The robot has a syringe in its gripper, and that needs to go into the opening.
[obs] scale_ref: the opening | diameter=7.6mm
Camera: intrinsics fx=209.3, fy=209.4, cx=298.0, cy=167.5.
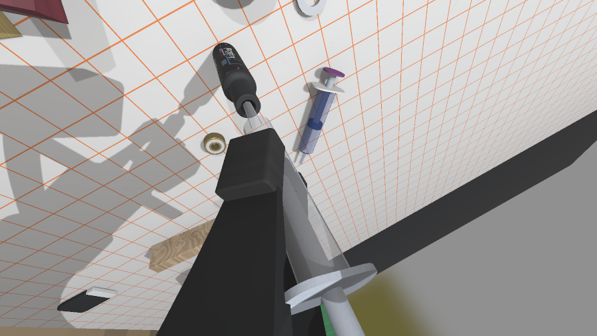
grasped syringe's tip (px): (247, 105)
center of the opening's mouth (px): (248, 107)
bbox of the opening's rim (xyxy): [240, 99, 256, 114]
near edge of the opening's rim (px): (245, 100)
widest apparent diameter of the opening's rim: 15 px
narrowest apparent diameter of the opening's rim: 14 px
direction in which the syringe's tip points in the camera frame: [-0.36, -0.64, 0.68]
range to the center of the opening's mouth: 11.1 cm
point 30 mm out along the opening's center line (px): (263, 140)
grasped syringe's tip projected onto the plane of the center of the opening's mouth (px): (247, 105)
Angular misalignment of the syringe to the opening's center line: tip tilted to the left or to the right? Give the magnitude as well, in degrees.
0°
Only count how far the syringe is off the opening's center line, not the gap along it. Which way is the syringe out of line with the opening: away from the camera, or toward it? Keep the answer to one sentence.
It is out of line toward the camera.
